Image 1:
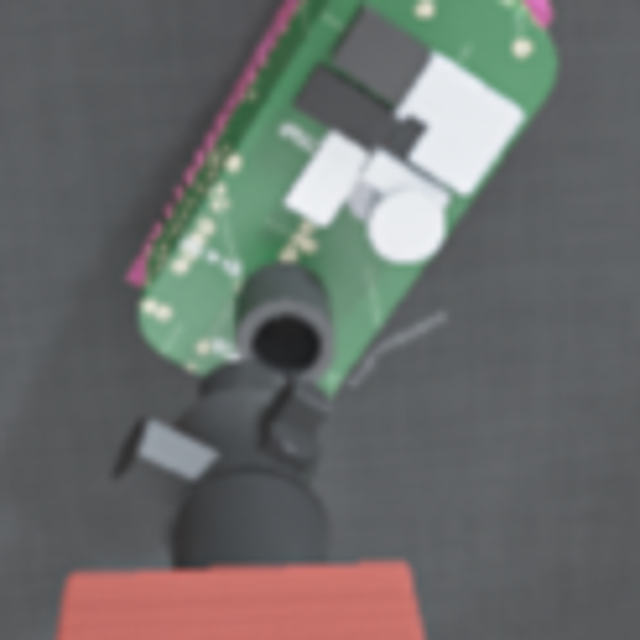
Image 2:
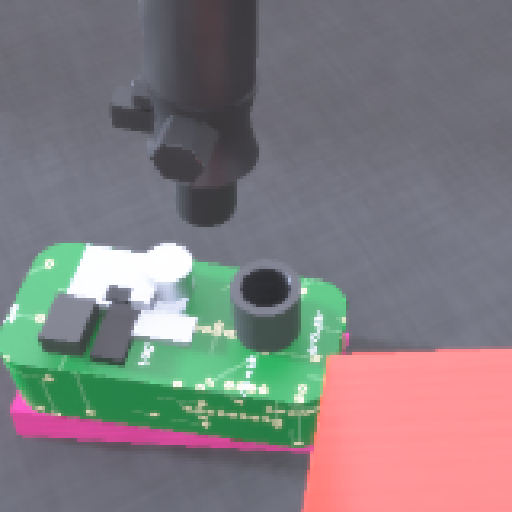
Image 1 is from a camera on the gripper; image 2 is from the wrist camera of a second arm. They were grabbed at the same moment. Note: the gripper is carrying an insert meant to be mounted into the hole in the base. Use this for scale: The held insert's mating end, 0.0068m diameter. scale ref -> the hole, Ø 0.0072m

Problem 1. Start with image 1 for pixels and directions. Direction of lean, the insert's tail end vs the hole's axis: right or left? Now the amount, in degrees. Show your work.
Tip at x=238, y=393
20 mm back along its center line: x=248, y=539
If it were straight, that would be at x=241, y=524
The difference has a component of 6.3 px right
At about 14.24 px/mm, that's 6.3 / 14.24 = 0.4 mm
Its tail end leans asin(0.4 / 20) = 1° that way, so its tip points left
So: Right, 1°

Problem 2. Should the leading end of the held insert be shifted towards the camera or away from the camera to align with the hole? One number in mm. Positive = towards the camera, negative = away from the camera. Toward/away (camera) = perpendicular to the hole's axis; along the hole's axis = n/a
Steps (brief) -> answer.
Image 1: tip at x=238, y=393, hole at x=285, y=347
Image 2: tip at x=206, y=207, hole at x=265, y=287
Let g be the gap along the axis, d the offset away from image 1's camera, and s the offset to the right in image 1
s ≈ -4.5 mm
In image 1 it looks 3.4 mm out along the axis: 0.43 g + 0.9 d + 0.03 s = 3.4
In image 2 it looks 9.7 mm out along the axis: 0.59 g + 0.28 d + 0.75 s = 9.7
Solving: g = 26.2 mm, d = -8.6 mm
So: -8.6

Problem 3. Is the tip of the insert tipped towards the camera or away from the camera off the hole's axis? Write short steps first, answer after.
If it were straight, the insert would be seen about 27° from end-on
It's seen about 31° from end-on
Its tail end leans 31 - 27 = 4° away from the camera, so its tip points towards the camera
So: Towards
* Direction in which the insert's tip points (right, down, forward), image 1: [-0.08, -0.60, 0.80]
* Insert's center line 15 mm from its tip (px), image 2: x=202, y=108
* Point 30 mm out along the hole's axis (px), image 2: x=259, y=139
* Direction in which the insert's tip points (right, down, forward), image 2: [-0.21, 0.63, 0.75]
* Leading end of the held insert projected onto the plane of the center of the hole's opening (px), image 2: x=220, y=330
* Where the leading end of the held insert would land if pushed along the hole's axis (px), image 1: x=236, y=269

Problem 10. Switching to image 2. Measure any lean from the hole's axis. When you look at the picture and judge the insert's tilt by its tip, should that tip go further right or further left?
The tip should go further right.

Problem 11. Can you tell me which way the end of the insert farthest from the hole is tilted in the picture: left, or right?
Right

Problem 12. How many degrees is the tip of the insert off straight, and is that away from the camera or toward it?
2°, toward the camera

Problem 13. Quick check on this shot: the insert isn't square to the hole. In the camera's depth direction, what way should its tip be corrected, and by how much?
Away from the camera, 2°
